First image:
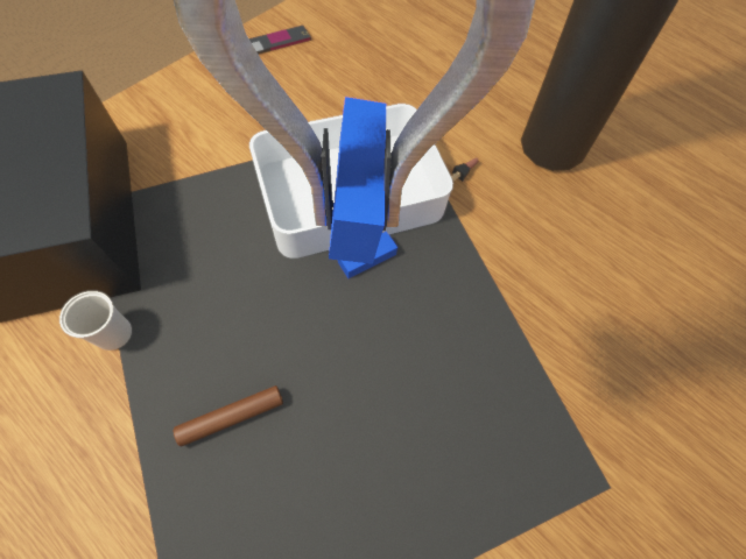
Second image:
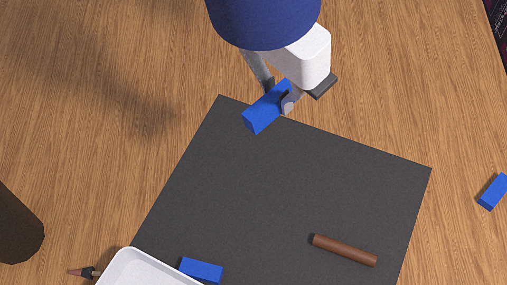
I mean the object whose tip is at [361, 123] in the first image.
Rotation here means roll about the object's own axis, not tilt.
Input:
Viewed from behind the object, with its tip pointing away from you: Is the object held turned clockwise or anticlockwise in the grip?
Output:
clockwise
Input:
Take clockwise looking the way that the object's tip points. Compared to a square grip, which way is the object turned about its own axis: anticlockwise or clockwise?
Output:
clockwise
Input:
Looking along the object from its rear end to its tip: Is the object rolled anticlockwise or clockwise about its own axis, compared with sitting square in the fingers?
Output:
clockwise
